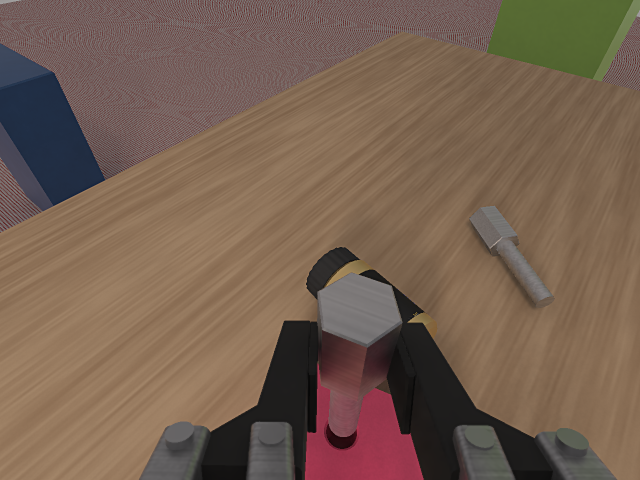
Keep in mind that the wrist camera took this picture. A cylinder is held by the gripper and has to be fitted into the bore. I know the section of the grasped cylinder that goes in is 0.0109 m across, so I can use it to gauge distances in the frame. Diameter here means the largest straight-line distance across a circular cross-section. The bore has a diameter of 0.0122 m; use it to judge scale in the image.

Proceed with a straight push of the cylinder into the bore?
Yes. It's lined up and straight, so push it straight in.
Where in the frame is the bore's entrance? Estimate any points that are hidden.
(341, 431)
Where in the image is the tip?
(343, 421)
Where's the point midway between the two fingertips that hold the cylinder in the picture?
(352, 347)
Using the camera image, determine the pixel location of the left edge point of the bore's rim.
(326, 428)
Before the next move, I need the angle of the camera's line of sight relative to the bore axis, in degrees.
18
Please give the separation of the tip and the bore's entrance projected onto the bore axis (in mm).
9.5
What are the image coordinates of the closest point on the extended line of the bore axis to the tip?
(342, 422)
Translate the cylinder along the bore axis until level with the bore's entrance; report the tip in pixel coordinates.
(341, 430)
